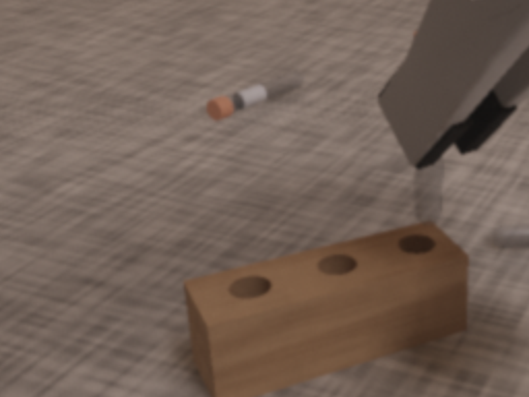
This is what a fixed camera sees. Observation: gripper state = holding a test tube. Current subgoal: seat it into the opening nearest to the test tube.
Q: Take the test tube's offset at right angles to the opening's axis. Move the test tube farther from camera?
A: Yes

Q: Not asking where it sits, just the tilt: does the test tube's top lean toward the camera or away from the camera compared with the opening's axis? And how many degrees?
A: away, 3°

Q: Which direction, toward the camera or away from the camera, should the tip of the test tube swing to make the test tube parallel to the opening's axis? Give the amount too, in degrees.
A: away, 3°

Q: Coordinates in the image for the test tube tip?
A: (427, 223)

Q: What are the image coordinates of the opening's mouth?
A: (416, 244)

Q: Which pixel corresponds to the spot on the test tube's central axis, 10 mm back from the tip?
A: (428, 194)

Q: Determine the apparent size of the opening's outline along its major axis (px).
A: 38 px

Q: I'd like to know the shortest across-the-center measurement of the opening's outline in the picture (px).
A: 19 px

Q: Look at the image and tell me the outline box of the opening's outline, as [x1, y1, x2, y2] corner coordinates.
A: [397, 234, 435, 253]

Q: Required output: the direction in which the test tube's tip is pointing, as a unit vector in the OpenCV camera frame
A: [-0.05, 0.92, 0.38]

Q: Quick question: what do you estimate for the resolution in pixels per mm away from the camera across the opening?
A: 1.5

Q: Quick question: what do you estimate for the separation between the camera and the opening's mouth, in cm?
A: 30.5 cm

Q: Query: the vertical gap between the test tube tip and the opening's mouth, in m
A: 0.0110 m

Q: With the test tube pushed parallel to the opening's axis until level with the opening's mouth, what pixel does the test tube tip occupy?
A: (427, 253)
